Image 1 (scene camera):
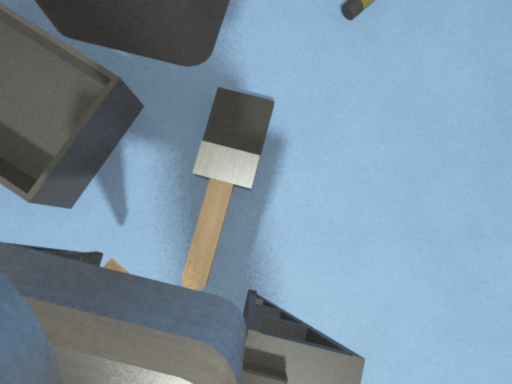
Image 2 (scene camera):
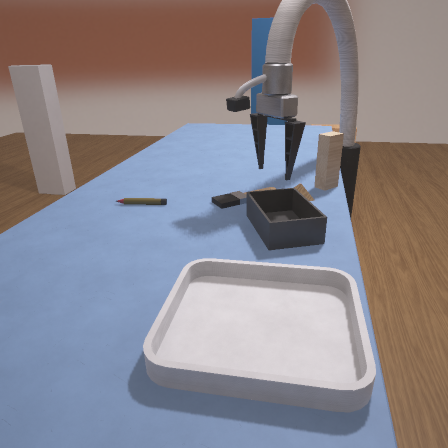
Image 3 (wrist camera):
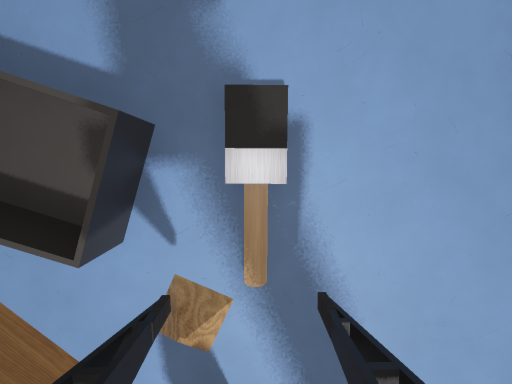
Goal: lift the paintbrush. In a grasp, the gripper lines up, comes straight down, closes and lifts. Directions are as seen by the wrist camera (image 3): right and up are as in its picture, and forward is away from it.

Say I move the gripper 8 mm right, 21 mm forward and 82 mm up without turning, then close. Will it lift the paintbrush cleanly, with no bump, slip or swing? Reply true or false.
false

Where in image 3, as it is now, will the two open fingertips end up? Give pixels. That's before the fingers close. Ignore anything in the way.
(191, 175) and (320, 173)

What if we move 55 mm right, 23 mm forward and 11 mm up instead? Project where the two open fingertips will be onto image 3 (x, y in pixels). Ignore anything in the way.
(257, 273) and (384, 271)

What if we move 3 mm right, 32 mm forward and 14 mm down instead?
(189, 302) and (310, 300)
